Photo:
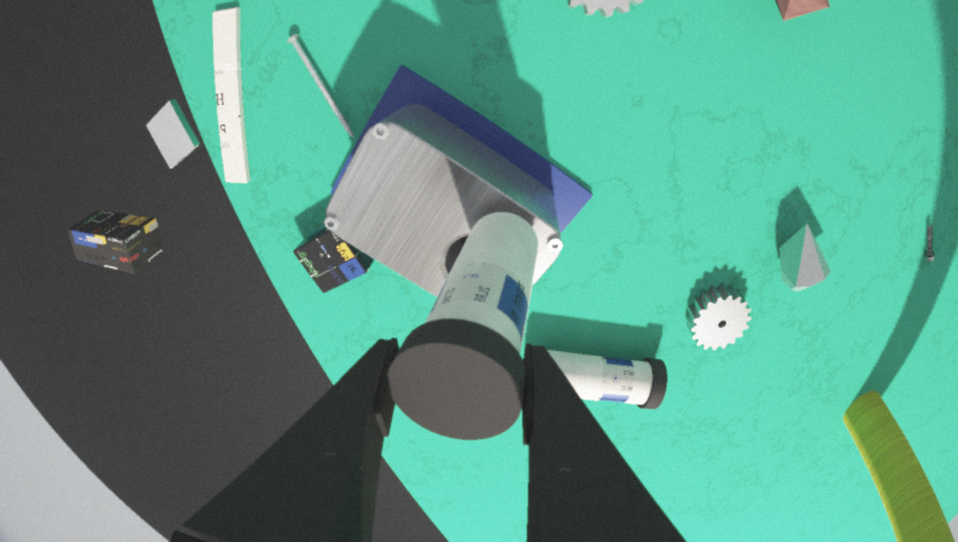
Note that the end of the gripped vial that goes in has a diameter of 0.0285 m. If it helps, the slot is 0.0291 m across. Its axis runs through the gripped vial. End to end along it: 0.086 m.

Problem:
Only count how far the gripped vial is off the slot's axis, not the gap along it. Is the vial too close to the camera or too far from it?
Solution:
Too close
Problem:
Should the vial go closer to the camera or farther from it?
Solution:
Farther
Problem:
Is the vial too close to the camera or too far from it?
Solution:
Too close
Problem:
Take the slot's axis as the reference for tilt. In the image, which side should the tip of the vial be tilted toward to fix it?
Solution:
Left
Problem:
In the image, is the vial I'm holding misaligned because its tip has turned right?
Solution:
Yes
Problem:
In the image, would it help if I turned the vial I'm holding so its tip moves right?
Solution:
No
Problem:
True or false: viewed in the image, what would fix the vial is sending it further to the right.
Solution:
False
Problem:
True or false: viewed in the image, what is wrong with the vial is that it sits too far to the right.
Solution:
True
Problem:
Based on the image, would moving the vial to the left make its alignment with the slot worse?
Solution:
No
